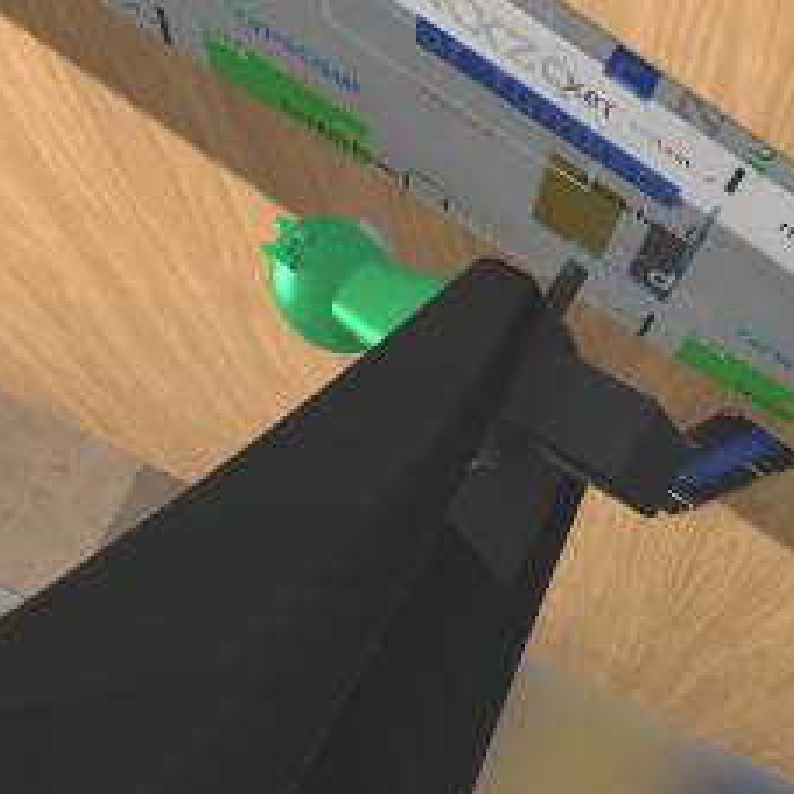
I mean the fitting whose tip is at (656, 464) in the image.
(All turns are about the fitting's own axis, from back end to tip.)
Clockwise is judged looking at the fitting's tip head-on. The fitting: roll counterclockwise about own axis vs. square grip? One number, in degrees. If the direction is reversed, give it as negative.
7
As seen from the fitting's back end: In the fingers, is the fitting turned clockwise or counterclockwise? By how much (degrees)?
7° clockwise
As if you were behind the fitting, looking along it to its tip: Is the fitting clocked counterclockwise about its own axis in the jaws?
No
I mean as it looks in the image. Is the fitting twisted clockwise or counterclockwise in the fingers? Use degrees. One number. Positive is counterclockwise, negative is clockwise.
7
